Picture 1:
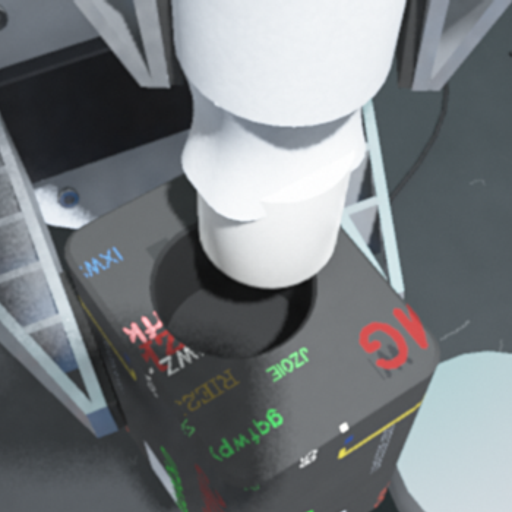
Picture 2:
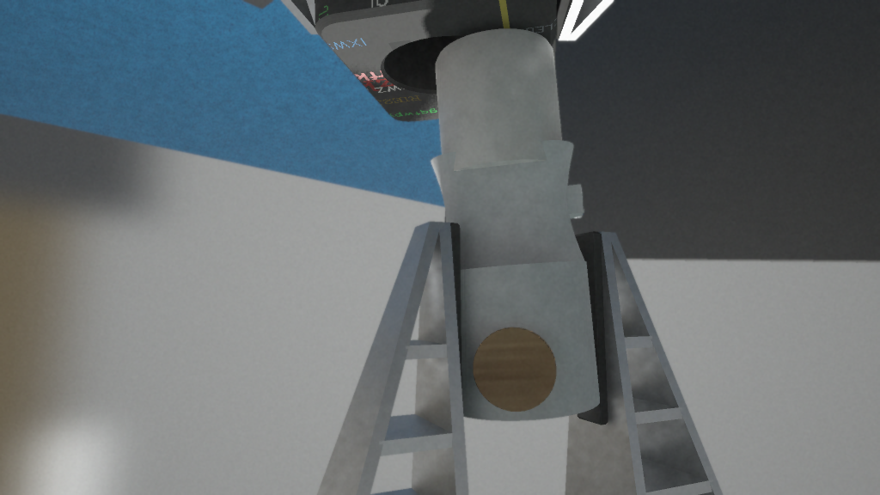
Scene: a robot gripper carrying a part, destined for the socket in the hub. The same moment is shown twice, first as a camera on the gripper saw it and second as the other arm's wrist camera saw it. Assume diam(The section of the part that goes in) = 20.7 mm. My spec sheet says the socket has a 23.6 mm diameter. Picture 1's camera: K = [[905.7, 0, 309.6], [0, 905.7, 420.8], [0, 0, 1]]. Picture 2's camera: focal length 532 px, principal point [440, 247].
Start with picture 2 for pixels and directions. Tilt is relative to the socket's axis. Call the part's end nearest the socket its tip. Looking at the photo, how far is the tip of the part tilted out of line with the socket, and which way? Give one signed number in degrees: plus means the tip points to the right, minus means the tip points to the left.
-1.9°
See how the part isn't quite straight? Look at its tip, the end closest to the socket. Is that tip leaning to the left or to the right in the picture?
Left
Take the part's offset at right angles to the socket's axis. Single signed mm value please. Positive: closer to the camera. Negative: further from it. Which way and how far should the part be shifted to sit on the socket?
-5.5
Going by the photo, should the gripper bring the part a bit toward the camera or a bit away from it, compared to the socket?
A bit away from the camera, 5.5 mm.
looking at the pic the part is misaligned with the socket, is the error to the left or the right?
to the right
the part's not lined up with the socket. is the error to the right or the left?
to the right
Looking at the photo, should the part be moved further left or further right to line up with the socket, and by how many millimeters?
Further left, 8.4 mm
